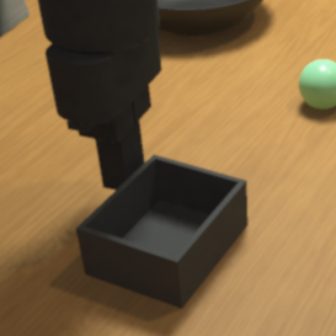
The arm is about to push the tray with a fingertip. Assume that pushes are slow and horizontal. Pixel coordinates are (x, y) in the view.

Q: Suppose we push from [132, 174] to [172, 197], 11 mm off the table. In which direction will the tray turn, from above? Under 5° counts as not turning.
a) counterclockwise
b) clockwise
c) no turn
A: b

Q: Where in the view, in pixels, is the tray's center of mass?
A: [167, 232]
